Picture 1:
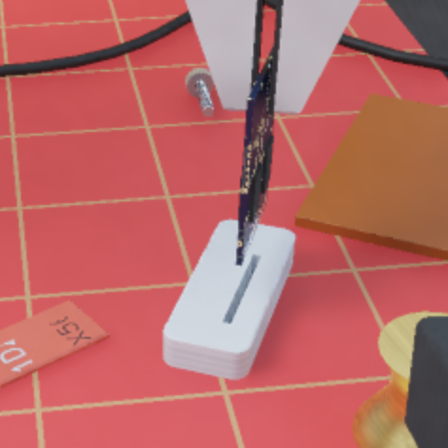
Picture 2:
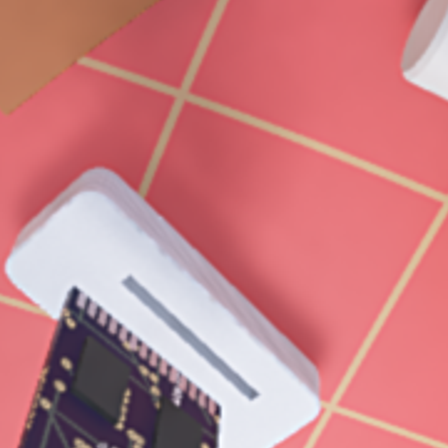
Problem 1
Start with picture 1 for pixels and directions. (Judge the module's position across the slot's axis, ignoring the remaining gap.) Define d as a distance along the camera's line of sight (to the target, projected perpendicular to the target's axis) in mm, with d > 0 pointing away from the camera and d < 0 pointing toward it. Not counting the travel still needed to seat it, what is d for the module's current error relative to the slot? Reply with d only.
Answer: 8.0
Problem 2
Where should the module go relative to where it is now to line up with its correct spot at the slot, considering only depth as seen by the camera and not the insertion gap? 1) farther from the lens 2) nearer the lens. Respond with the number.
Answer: 2
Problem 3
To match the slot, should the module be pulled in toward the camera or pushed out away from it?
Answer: Pulled in
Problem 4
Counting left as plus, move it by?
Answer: 1.3 mm
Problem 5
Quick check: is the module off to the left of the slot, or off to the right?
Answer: It's off to the right.
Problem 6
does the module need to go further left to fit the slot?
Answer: yes
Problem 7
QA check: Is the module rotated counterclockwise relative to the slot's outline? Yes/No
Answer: Yes
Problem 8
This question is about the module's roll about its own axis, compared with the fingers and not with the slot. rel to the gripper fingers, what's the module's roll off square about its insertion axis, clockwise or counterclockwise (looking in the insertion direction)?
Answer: clockwise
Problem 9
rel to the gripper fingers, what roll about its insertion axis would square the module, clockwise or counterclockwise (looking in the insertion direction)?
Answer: counterclockwise
